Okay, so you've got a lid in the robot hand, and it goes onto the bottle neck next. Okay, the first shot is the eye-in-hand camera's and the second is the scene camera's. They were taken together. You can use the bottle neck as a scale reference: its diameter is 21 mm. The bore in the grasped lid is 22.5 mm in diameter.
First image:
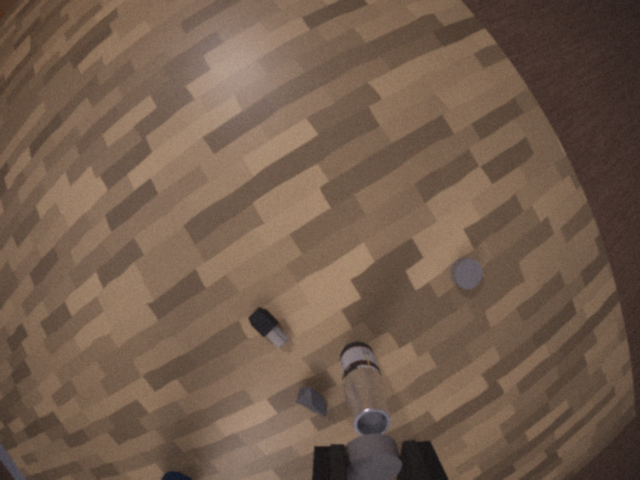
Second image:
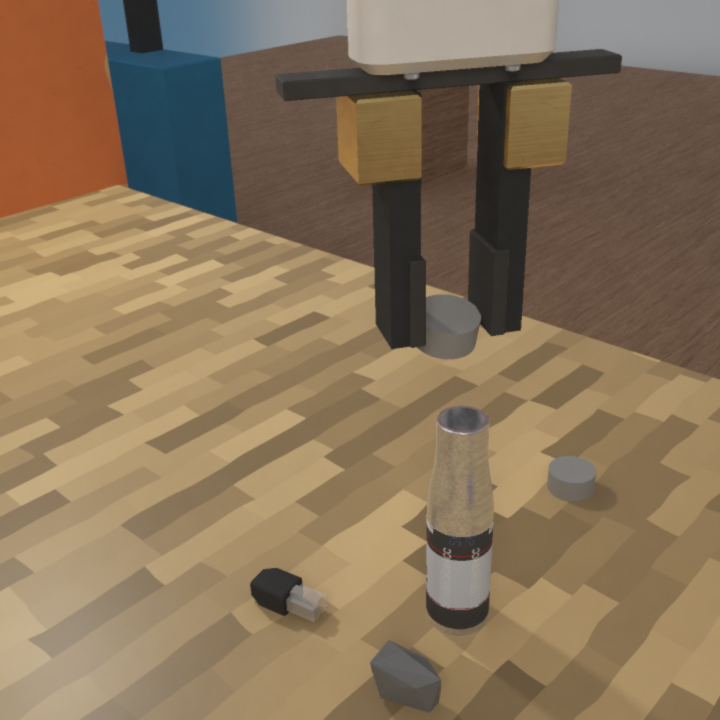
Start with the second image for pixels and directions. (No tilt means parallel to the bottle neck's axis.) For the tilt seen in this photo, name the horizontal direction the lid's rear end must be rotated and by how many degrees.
Left, 7.4°

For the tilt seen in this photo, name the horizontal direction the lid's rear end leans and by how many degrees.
Right, 7.4°

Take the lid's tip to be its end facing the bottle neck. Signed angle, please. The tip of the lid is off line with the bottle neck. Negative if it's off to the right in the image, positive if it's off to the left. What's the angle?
7.4°

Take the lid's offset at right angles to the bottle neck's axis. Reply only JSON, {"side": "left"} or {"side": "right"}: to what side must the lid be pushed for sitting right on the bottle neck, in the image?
{"side": "right"}

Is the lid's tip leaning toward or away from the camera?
It's leaning away from the camera.

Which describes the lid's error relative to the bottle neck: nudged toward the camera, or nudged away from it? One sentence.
It's nudged away from the camera.

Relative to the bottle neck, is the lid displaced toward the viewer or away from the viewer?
Away from the viewer

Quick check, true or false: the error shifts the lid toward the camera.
False
